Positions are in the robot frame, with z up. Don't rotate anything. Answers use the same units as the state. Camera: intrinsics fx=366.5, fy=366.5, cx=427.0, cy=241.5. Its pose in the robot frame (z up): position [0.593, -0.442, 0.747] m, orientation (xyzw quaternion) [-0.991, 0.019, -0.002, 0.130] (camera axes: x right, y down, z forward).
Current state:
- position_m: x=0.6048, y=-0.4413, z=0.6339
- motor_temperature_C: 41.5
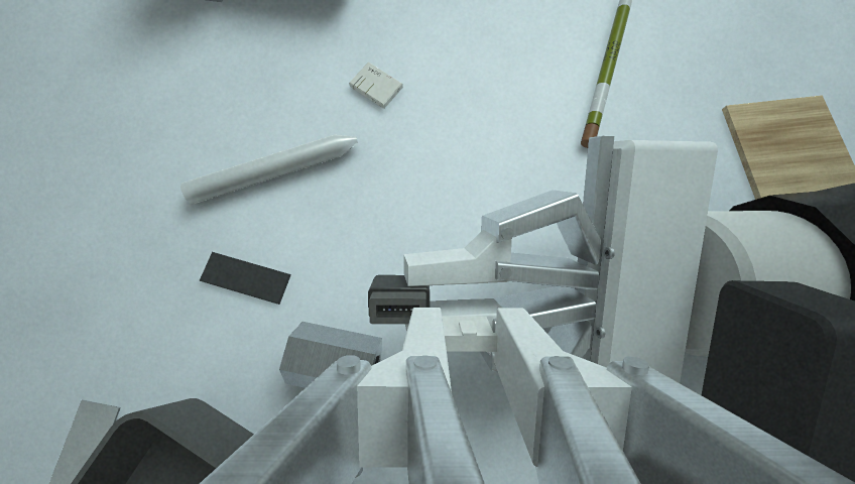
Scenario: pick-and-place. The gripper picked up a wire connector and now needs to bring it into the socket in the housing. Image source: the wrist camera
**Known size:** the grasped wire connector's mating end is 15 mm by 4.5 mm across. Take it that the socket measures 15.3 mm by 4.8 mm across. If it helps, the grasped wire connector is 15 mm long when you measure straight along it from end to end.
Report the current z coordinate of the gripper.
0.6339
